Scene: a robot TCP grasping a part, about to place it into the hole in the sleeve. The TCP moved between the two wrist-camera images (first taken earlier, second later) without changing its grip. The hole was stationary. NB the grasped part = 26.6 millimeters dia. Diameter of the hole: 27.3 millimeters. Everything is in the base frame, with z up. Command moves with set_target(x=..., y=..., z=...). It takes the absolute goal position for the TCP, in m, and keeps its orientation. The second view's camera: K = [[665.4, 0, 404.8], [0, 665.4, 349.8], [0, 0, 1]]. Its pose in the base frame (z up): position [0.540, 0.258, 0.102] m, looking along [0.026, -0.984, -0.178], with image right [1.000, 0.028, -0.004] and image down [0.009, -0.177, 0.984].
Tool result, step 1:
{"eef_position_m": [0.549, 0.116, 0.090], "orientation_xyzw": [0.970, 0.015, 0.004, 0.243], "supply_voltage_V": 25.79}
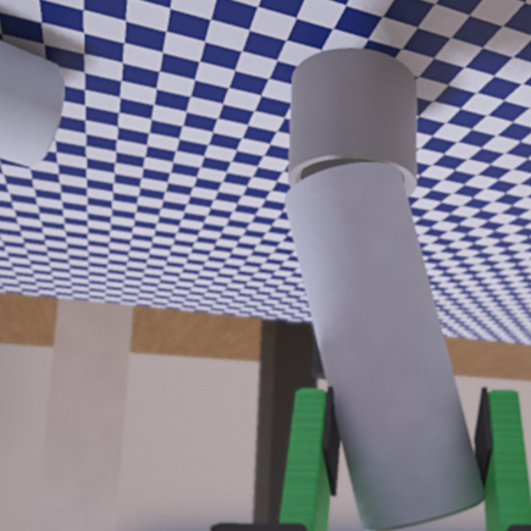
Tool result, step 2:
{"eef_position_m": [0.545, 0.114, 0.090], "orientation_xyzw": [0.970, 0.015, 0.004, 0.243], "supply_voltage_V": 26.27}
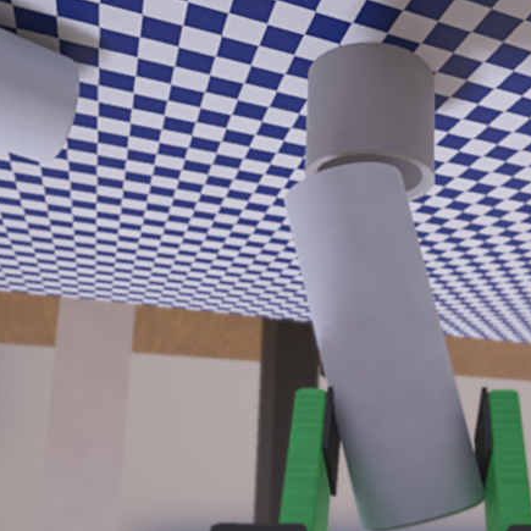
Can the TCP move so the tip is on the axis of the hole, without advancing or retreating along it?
set_target(x=0.550, y=0.092, z=0.090)

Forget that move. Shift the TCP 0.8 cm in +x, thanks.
set_target(x=0.553, y=0.114, z=0.090)
